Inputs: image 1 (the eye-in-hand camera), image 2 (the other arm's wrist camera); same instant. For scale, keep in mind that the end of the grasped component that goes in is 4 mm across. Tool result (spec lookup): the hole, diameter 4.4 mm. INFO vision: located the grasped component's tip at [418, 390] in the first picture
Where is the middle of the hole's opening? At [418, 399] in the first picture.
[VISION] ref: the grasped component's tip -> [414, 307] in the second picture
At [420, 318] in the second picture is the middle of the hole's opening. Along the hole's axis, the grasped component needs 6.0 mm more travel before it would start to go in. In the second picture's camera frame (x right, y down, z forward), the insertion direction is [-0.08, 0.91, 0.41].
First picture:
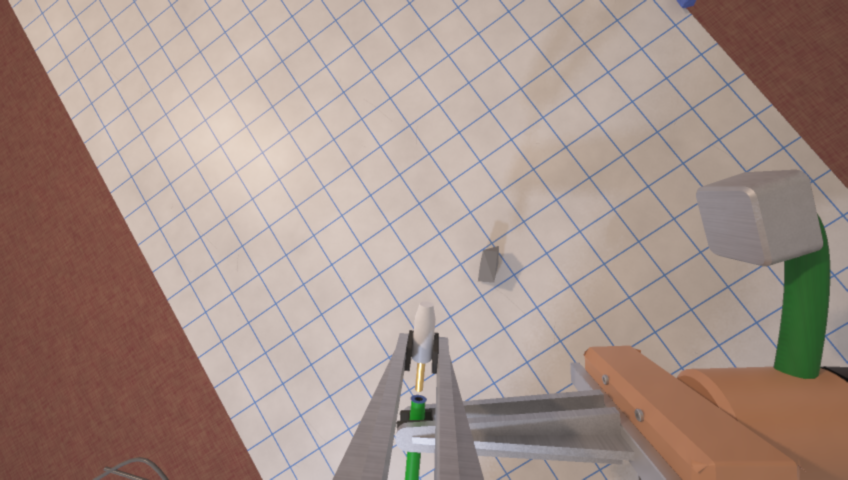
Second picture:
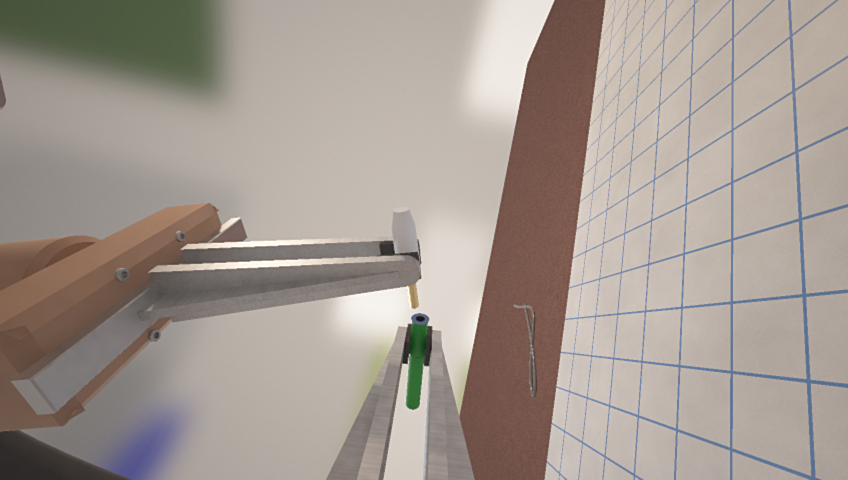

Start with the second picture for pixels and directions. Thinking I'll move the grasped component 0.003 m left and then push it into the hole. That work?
No. That move goes the wrong way. Tilt the grasped component's back end 10.4 deg right, pivoting on its leading end. Move the grasped component 0.003 m right. Then push it straight in.
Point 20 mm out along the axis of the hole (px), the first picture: [422, 359]
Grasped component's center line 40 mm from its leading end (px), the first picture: [425, 315]
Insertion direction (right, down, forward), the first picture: [-0.08, 0.99, 0.07]
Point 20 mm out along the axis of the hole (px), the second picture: [423, 280]
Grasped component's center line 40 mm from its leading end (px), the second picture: [402, 222]
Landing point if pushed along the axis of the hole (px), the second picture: [413, 318]
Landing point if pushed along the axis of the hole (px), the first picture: [417, 402]
